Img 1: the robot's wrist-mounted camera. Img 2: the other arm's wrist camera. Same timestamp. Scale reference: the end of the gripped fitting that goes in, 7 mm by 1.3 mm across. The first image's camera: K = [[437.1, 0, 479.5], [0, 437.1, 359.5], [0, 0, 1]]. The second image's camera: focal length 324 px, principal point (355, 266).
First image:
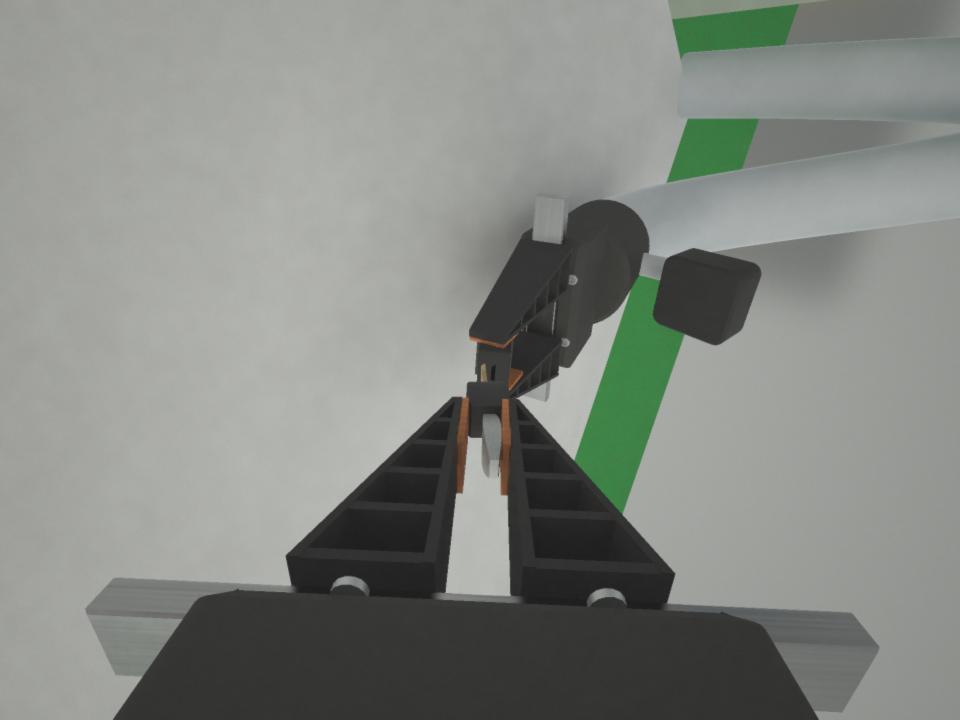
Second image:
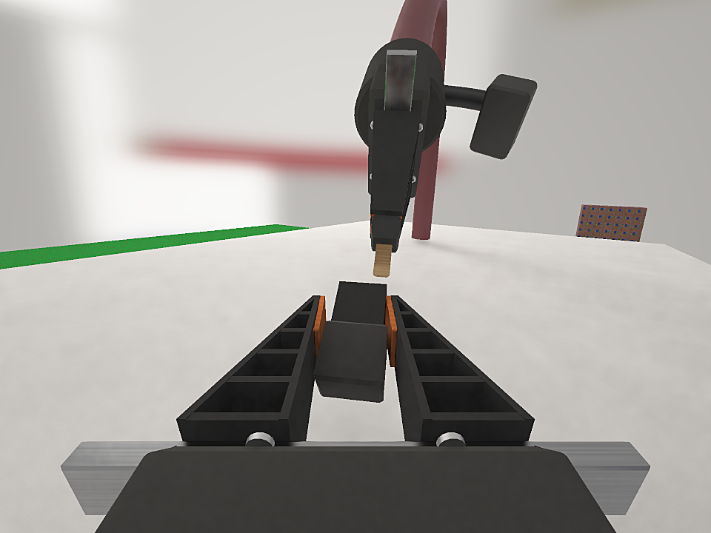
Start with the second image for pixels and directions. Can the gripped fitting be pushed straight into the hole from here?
No. Tilt the gripped fitting's rear end 5.5° farther from the camera, pivoting on its tip. Turn it 2.2° clockwise, as seen from its rear end. Shift the gripped fitting 6.1 mm left and 3.2 mm closer to the camera. Then slide it straight in.
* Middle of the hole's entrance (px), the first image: (493, 373)
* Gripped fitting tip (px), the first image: (482, 372)
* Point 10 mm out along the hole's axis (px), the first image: (492, 385)
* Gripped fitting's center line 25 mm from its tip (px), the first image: (487, 409)
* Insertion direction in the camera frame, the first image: [0.05, -0.41, 0.91]
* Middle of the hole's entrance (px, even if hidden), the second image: (363, 291)
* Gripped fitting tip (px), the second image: (381, 276)
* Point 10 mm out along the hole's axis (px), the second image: (366, 272)
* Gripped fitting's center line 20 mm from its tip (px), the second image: (384, 240)
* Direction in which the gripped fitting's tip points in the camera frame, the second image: [-0.13, 0.80, -0.59]
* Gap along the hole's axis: 11.7 mm
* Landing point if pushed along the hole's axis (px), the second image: (378, 298)
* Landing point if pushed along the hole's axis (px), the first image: (484, 358)

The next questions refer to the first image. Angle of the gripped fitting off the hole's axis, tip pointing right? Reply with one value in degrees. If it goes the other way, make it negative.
-5.5

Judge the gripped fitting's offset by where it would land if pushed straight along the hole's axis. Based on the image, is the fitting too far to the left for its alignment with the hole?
Yes
